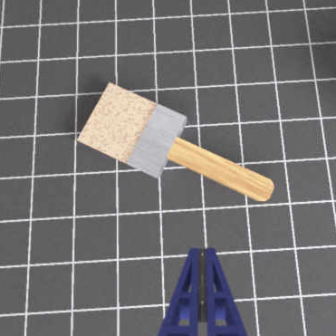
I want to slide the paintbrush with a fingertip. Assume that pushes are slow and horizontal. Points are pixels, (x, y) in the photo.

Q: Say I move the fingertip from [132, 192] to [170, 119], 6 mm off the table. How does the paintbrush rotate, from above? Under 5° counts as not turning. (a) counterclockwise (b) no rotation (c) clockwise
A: c
